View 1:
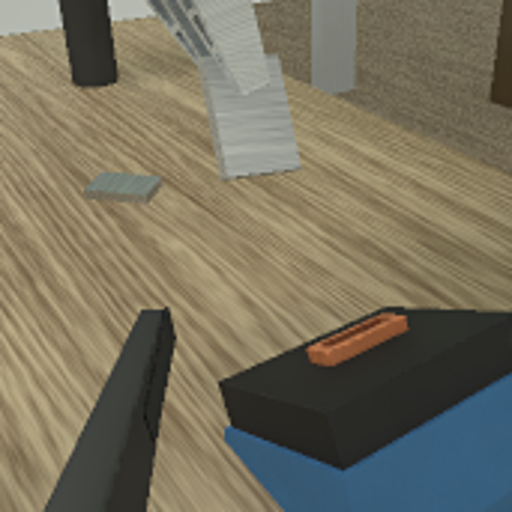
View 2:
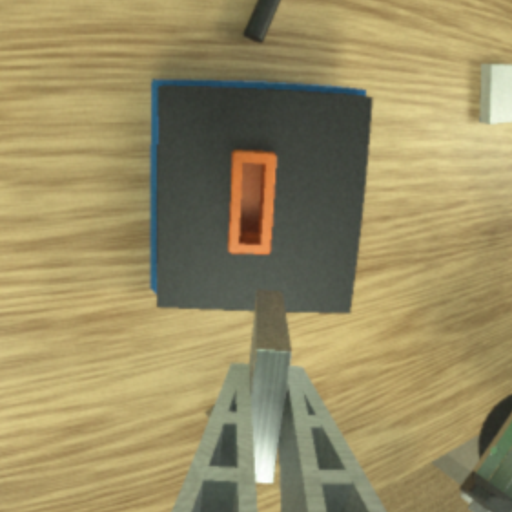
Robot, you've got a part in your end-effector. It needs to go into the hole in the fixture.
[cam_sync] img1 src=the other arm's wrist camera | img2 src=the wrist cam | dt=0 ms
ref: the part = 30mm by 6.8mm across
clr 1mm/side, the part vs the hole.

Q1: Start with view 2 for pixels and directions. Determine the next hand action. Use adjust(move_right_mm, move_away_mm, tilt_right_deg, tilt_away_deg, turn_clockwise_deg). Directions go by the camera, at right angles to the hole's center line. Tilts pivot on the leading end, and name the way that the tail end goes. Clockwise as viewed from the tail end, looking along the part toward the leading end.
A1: adjust(4.1, -20.8, 2, 9, -2)
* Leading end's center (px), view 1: (261, 175)
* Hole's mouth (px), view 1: (356, 331)
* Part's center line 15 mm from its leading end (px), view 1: (253, 135)
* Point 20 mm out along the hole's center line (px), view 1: (342, 283)
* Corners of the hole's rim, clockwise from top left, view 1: (318, 345), (380, 317), (393, 317), (330, 347)
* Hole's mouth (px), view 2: (252, 204)
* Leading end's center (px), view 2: (263, 343)
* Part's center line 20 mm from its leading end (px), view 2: (264, 372)
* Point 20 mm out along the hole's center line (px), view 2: (255, 218)
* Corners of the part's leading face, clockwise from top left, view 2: (256, 289), (282, 291), (269, 393), (245, 391)
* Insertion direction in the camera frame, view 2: [0.04, -0.29, 0.96]
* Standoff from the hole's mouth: 0.070 m
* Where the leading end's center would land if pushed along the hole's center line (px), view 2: (251, 257)
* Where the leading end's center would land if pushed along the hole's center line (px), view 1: (314, 351)
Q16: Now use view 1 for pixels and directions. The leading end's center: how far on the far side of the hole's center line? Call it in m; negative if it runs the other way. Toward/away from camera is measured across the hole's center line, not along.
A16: -0.011
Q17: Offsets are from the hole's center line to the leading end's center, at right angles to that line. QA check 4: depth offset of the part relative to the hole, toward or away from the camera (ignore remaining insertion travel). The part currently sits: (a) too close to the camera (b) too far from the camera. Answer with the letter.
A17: a
